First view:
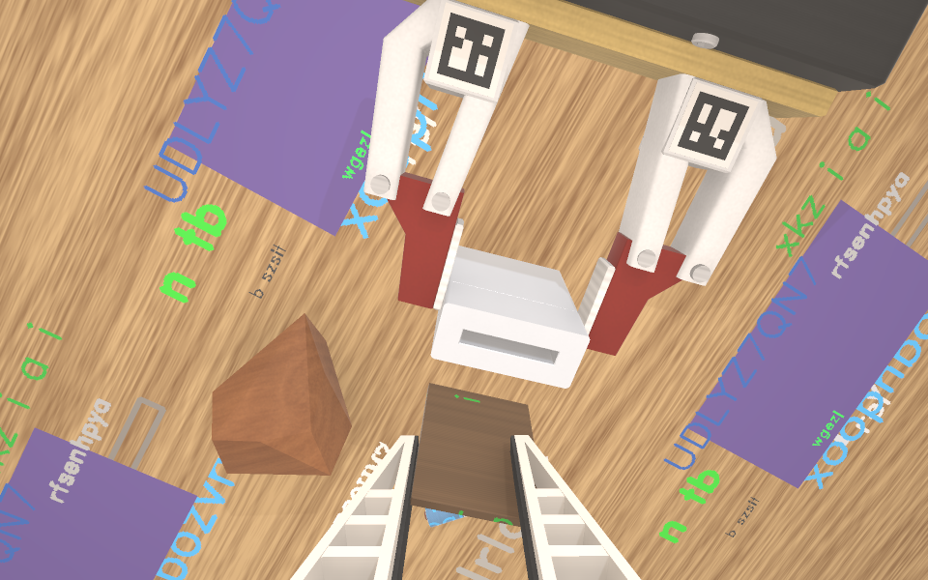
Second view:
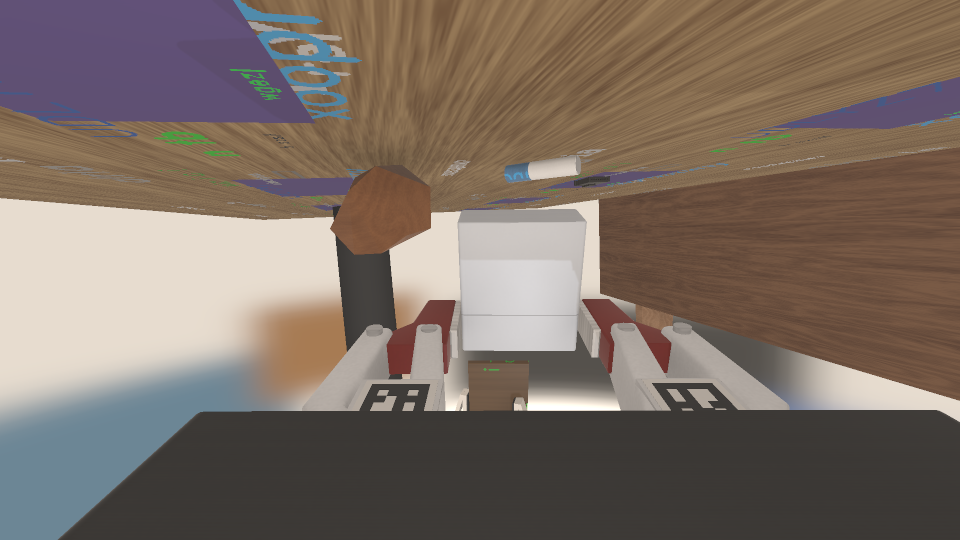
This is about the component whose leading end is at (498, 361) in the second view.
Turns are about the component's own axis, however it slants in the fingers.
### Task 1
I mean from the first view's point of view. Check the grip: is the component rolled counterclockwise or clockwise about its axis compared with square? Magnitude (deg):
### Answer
Clockwise, 15°

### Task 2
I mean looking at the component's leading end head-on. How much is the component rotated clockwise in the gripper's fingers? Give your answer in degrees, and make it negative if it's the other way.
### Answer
-15

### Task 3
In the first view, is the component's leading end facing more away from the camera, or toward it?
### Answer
Away

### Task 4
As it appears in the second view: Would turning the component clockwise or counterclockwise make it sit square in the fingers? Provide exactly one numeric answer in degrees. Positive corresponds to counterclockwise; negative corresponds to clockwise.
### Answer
-15

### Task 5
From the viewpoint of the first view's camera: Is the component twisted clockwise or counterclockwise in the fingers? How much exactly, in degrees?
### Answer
Clockwise, 15°
